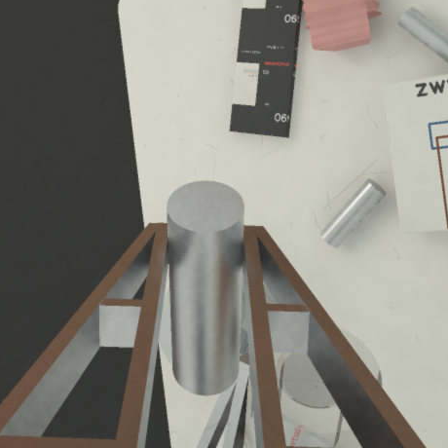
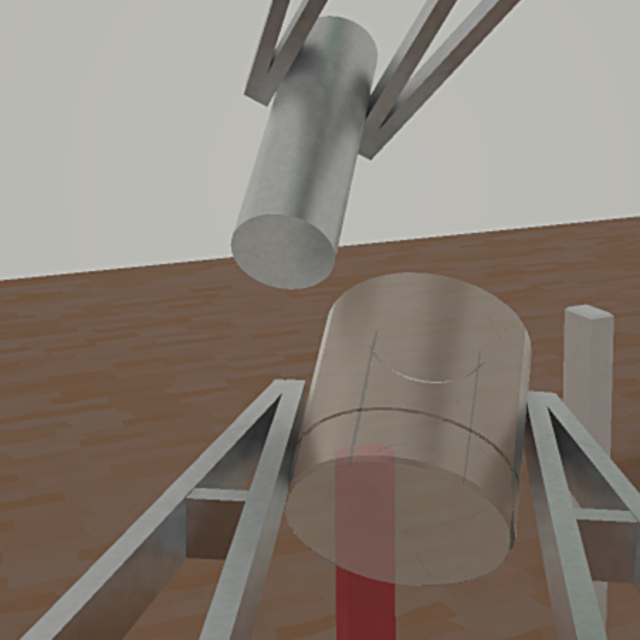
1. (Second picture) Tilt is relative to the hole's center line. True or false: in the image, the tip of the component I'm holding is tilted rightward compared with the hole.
True
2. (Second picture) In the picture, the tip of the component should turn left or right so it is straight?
left
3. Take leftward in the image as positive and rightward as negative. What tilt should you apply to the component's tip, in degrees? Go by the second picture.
1.6°
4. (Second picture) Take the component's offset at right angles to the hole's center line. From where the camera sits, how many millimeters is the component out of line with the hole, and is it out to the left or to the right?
18 mm, to the left
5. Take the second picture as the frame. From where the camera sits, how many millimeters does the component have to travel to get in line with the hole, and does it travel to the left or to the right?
18 mm, to the right
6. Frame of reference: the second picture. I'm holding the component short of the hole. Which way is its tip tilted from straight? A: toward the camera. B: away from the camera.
A
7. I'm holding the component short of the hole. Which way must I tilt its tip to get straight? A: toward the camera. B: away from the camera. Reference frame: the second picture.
B
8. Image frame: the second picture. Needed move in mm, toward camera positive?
-7 mm
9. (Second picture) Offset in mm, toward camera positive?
7 mm
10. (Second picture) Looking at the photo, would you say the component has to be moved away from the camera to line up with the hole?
Yes
